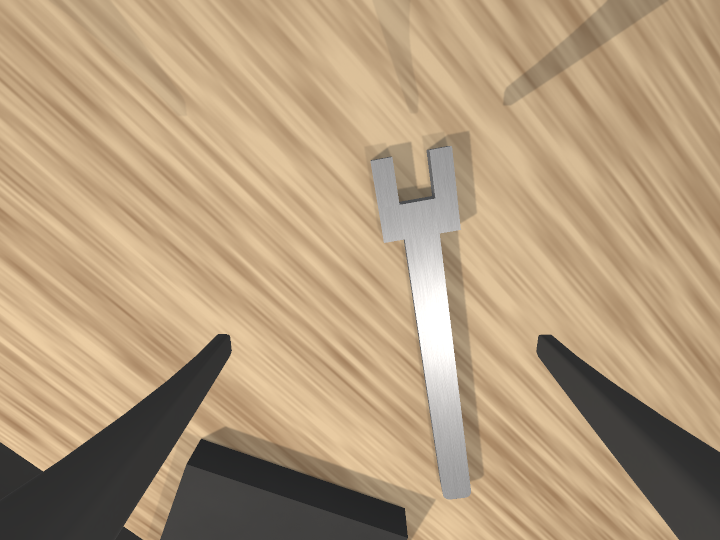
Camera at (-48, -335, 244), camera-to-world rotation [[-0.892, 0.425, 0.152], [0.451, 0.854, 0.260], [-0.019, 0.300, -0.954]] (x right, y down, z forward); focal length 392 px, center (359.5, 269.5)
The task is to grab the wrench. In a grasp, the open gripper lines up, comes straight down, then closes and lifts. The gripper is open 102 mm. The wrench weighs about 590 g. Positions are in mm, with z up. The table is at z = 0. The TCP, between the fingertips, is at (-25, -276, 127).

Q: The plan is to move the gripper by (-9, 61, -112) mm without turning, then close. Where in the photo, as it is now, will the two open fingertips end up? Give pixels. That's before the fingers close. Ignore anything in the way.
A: (350, 331) and (510, 331)

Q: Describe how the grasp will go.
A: The fingers miss it, and close on air.

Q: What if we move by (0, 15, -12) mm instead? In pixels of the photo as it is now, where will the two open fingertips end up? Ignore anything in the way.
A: (263, 361) and (537, 361)

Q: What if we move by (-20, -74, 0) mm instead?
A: (148, 101) and (516, 97)
